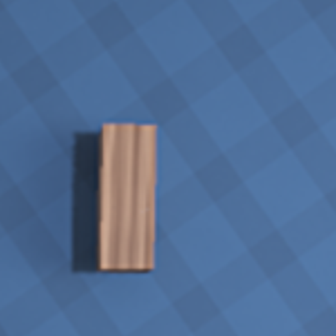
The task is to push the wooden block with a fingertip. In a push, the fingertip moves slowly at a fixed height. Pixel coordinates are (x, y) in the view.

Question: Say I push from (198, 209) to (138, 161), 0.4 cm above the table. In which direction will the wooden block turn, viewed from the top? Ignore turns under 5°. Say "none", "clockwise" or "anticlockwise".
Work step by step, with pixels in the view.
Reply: In the view, it goes mostly left.
The center of mass is at (125, 200).
The push's line passes above the center of mass.
Pushing left, above the center of mass, turns it counterclockwise.
Answer: anticlockwise
